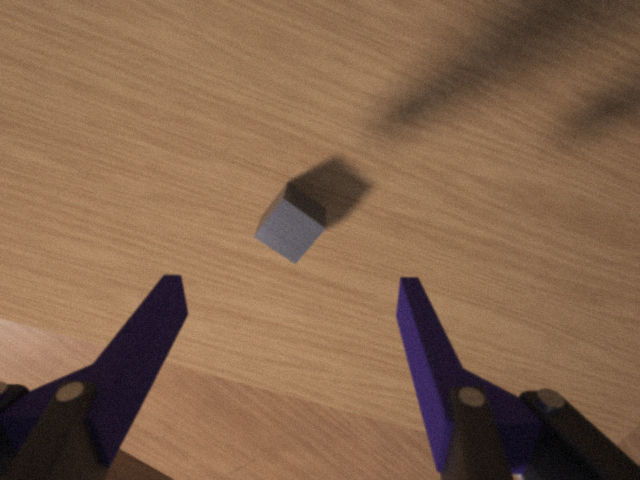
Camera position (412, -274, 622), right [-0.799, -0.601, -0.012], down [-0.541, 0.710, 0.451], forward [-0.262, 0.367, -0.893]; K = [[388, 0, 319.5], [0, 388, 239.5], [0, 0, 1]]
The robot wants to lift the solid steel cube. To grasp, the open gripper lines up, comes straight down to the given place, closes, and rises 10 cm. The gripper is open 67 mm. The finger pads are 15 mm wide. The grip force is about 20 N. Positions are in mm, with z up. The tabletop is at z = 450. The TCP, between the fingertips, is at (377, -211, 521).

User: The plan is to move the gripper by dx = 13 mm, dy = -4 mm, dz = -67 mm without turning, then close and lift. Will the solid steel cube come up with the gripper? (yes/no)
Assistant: no
